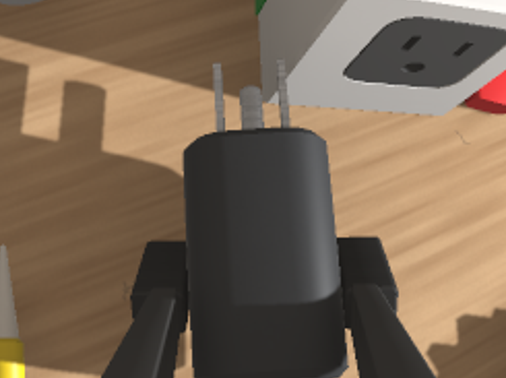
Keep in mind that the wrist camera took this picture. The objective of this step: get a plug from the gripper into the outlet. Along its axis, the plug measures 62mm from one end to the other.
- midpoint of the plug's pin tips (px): (249, 77)
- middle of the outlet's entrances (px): (425, 56)
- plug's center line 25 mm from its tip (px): (257, 192)
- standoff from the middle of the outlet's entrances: 0.0042 m
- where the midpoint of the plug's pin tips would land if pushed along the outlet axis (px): (248, 59)
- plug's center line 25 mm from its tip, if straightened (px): (254, 193)
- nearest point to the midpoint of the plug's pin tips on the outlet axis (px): (428, 74)
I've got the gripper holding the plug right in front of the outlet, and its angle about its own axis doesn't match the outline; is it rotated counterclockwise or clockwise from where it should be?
It's rotated 17° counterclockwise from where it should be.
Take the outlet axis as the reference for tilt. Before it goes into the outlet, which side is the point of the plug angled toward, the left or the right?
It's angled toward the left.
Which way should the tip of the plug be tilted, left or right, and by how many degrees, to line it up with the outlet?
Right, 2 degrees
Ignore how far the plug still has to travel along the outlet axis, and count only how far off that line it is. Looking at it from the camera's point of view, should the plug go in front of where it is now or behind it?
behind
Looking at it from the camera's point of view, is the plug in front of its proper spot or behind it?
front
